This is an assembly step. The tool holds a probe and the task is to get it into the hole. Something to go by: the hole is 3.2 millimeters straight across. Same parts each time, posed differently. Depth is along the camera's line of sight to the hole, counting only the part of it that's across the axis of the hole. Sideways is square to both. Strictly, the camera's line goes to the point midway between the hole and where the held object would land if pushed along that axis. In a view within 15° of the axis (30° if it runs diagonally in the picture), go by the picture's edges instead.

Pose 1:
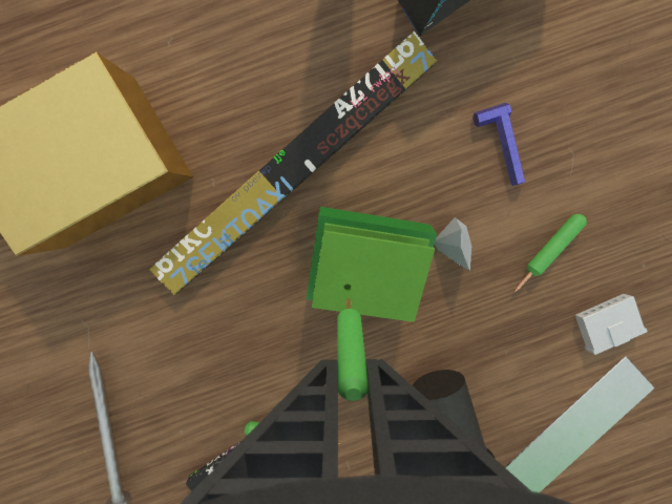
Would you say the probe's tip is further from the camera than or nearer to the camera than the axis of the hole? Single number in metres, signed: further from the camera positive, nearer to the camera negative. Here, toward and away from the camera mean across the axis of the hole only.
0.0000
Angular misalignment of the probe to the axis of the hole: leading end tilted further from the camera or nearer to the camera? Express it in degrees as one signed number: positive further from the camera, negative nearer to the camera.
0.0
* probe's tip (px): (348, 297)

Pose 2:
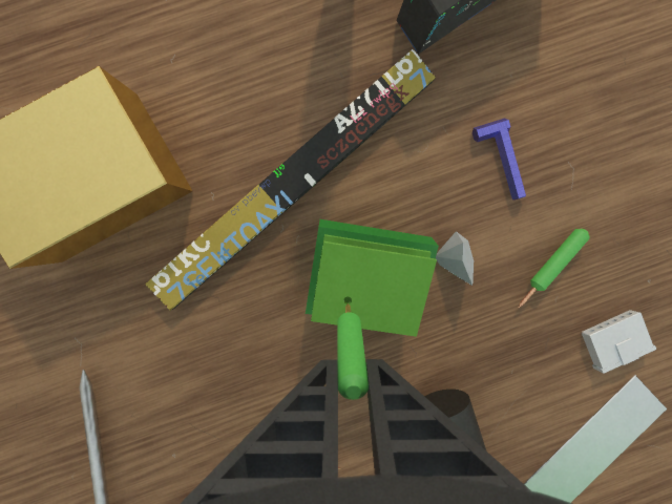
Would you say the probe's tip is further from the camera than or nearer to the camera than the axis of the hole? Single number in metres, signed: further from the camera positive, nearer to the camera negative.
0.0000
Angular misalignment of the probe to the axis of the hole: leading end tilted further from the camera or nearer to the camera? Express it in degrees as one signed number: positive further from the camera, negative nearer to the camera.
0.0
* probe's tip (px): (347, 303)

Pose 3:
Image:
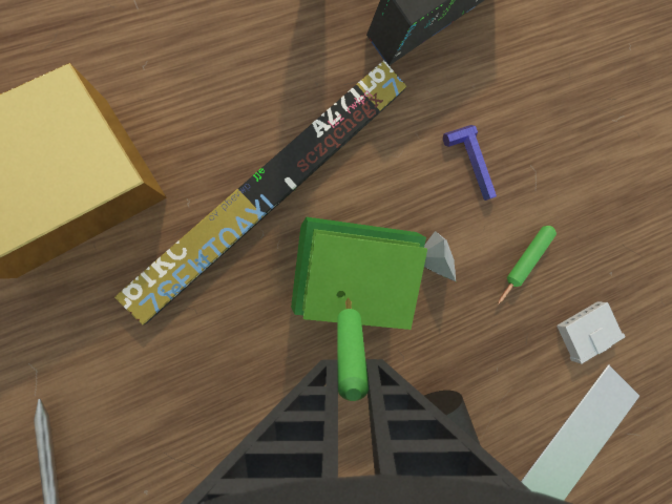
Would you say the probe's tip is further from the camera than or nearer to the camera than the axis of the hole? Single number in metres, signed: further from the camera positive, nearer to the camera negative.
0.0021
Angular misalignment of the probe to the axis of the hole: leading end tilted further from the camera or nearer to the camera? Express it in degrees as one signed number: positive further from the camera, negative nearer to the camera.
-6.1
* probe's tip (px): (348, 297)

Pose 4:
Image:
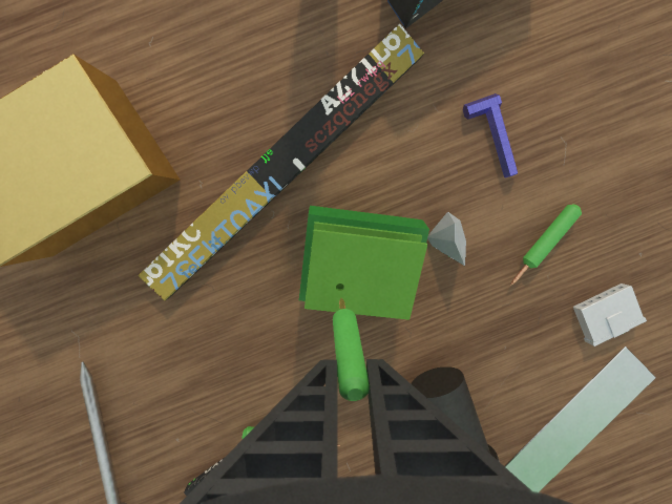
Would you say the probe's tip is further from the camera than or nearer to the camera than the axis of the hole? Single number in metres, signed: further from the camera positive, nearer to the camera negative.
0.0017
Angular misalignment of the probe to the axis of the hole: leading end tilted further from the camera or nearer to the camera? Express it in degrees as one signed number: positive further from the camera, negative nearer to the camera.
-0.1
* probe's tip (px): (341, 297)
